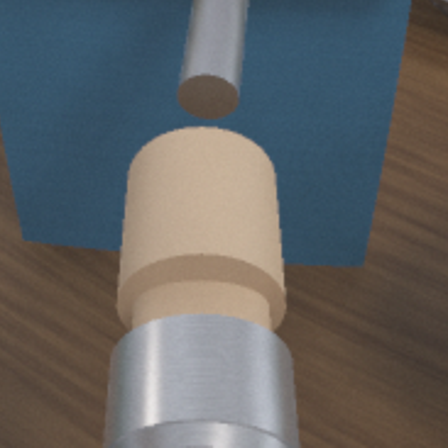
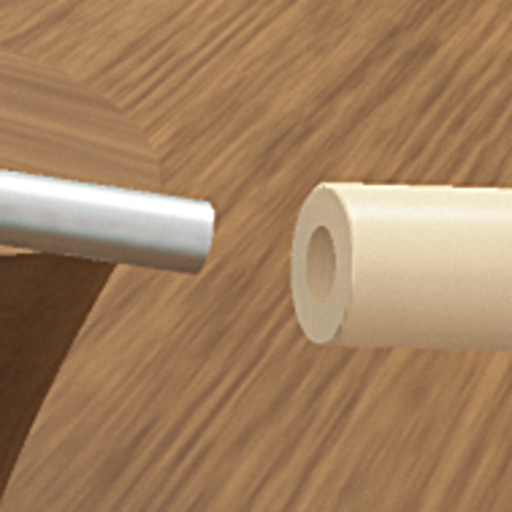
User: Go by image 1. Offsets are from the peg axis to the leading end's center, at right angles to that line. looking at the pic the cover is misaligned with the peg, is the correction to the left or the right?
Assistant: to the left

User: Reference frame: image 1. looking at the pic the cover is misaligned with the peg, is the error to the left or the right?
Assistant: to the right

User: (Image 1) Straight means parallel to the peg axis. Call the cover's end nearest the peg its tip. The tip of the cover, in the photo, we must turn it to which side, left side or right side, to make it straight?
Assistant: right

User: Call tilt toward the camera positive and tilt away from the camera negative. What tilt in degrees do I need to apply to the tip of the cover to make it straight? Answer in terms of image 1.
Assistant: +6°

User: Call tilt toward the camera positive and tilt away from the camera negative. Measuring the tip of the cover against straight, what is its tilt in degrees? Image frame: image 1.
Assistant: -6°

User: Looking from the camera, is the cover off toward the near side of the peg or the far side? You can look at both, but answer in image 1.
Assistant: Far side
